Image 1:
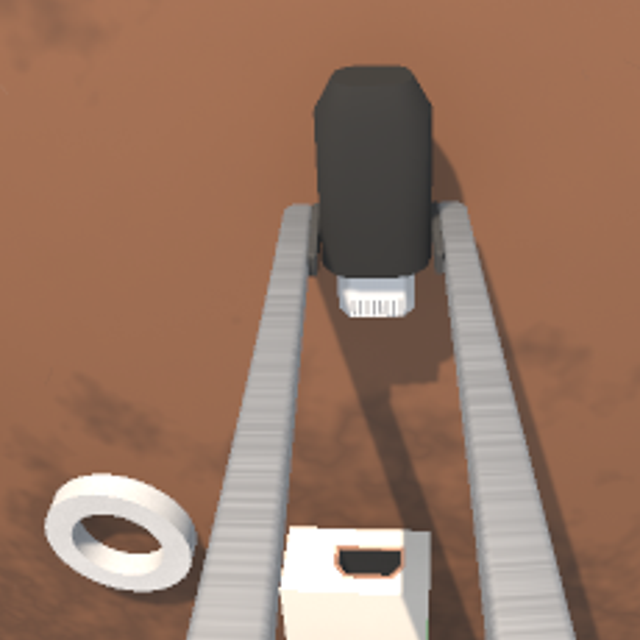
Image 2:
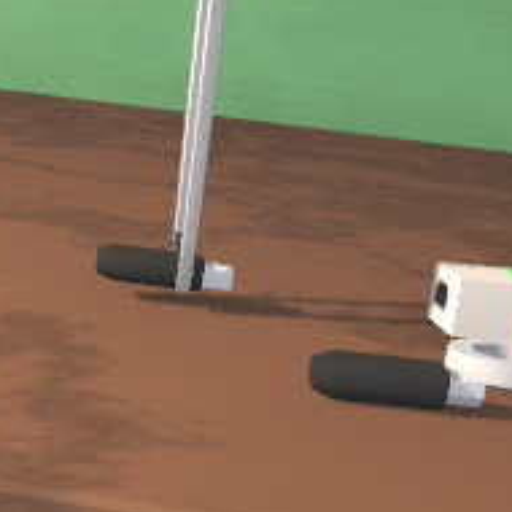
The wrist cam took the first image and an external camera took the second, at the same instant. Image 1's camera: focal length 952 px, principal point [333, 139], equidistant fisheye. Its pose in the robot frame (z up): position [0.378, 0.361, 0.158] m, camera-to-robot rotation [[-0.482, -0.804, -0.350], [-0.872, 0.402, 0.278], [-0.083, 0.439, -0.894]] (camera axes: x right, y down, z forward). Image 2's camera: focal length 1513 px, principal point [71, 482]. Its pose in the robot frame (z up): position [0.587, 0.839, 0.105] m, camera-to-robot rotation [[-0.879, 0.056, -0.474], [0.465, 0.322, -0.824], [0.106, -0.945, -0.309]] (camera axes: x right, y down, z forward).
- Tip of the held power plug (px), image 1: [377, 305]
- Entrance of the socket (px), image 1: [369, 562]
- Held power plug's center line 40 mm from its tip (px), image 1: [373, 108]
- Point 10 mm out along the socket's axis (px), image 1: [368, 535]
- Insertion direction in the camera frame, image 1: [0.04, 0.90, 0.44]
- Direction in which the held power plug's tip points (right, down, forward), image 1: [0.04, 0.88, 0.46]
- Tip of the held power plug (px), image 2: [230, 277]
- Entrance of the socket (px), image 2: [441, 294]
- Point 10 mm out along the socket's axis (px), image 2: [412, 291]
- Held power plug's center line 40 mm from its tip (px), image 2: [114, 261]
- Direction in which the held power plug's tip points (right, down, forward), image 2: [0.99, 0.12, 0.06]
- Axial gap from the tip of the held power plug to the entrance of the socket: 72.9 mm
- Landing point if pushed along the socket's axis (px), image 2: [438, 298]
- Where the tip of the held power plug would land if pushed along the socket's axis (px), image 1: [380, 556]

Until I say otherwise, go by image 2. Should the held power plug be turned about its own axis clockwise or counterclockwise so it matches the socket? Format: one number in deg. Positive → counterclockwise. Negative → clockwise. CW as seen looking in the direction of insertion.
-3

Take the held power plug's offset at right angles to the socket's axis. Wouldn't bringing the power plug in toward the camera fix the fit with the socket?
Yes

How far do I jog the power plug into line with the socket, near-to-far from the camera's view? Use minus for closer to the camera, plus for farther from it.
-2.7 mm

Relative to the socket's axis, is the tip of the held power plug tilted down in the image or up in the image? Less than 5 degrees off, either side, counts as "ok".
ok

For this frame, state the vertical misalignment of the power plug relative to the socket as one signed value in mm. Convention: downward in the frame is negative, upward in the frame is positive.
-1.4 mm

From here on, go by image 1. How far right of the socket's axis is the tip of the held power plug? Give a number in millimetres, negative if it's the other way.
2.5

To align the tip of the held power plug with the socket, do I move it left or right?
Left
